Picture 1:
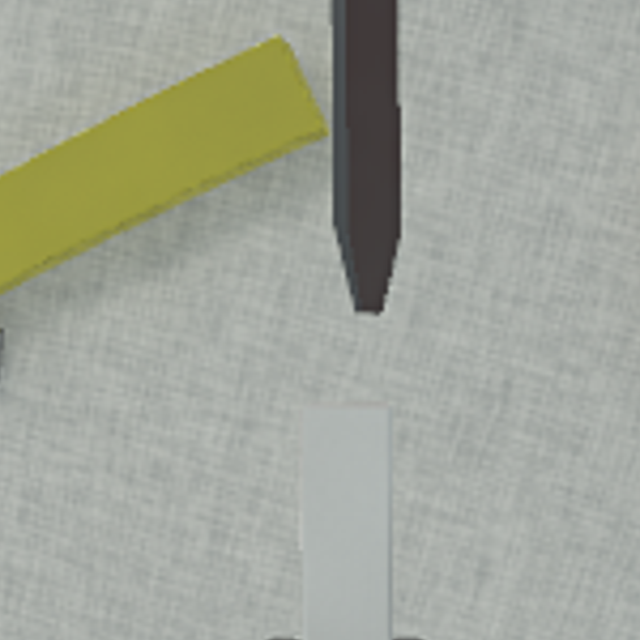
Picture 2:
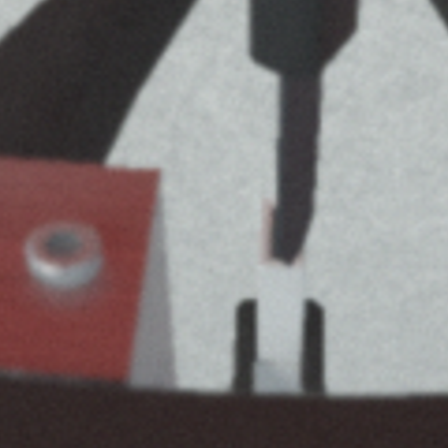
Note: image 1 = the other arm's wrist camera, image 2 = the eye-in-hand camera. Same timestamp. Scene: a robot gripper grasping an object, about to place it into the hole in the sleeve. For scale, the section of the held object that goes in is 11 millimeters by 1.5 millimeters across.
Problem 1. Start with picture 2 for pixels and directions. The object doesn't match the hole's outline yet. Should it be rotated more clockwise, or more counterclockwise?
It should be rotated more counterclockwise.

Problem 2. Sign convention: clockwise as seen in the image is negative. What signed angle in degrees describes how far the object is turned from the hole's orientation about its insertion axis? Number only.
-30.5

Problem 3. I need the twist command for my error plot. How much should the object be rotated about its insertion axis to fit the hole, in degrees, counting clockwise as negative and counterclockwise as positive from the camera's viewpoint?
30.5°

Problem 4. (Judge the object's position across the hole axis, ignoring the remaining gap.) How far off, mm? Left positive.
-2.2 mm

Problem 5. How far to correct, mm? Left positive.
2.2 mm

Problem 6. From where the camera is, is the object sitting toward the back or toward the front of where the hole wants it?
front

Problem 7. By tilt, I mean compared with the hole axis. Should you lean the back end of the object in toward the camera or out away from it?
away

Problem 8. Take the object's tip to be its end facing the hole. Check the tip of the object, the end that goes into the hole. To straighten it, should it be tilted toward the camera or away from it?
Toward the camera
